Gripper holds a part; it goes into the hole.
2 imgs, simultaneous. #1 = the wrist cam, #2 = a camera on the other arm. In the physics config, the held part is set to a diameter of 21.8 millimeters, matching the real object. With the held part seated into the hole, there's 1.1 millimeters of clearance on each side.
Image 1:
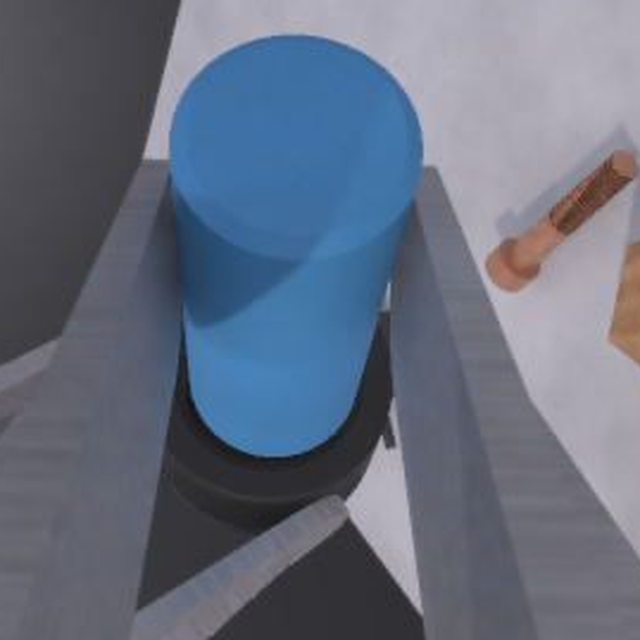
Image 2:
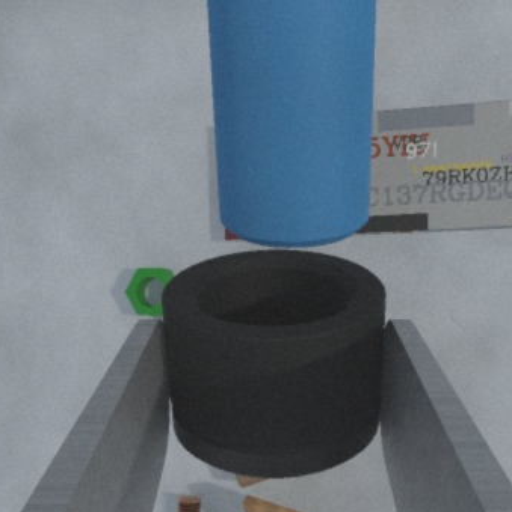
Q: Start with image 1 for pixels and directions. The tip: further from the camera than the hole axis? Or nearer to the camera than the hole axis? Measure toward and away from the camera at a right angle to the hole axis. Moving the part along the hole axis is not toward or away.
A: Nearer
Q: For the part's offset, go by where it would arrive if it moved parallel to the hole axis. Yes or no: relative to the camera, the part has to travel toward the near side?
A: No
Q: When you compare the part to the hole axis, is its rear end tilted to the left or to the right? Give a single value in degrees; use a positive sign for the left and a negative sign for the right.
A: 0
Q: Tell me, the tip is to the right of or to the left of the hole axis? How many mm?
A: 1 mm right
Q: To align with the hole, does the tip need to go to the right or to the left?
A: Left
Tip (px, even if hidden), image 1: [273, 378]
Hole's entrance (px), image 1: [269, 376]
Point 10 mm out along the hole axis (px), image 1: [271, 353]
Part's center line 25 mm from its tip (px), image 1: [280, 309]
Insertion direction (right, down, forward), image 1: [-0.05, 0.40, 0.92]
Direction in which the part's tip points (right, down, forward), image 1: [-0.04, 0.41, 0.91]
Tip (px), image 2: [294, 225]
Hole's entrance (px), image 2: [273, 288]
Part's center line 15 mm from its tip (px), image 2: [293, 121]
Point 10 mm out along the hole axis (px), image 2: [272, 227]
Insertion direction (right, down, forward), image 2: [0.02, 0.87, 0.50]
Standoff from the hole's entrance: 11 mm
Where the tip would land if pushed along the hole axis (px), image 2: [294, 293]
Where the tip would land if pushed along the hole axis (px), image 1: [271, 402]
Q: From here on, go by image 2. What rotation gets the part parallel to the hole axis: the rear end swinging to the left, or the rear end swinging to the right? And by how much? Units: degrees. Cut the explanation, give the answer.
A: 0°
